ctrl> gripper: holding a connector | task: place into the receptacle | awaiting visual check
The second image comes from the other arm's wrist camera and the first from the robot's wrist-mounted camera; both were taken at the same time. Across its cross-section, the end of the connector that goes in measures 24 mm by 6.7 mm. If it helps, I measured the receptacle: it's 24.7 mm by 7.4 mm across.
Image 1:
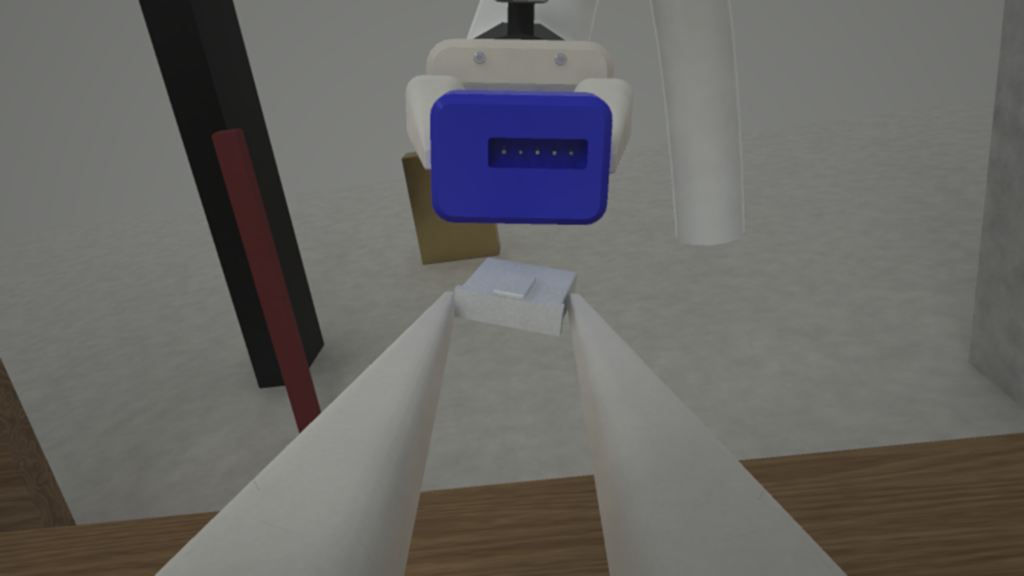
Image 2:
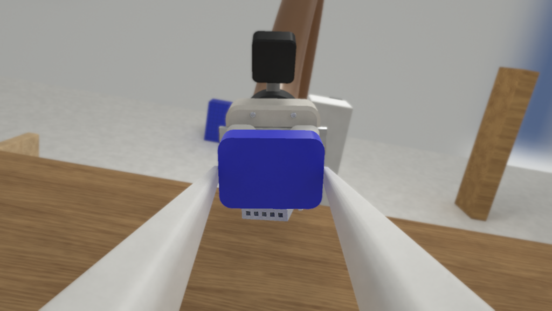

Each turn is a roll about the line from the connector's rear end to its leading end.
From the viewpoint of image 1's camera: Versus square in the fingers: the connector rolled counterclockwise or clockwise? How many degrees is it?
clockwise, 4°
